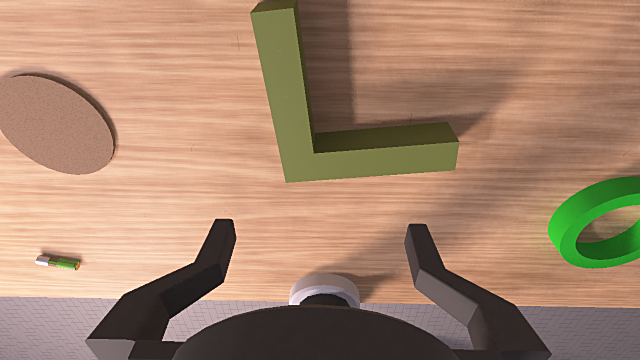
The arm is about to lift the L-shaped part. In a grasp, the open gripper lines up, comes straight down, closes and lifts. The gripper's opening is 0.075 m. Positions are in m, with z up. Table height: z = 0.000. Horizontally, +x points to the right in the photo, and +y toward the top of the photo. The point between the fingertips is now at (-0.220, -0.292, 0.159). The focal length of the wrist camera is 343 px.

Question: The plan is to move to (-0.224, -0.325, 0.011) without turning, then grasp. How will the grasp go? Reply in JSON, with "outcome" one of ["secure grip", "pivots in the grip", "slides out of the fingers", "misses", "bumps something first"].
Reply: {"outcome": "bumps something first"}

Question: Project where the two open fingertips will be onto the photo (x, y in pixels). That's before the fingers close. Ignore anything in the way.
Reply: (274, 131) and (363, 133)

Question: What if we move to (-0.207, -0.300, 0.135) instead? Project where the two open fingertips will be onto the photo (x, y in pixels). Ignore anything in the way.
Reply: (273, 207) and (421, 211)

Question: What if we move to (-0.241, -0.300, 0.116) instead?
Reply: (216, 183) and (352, 186)
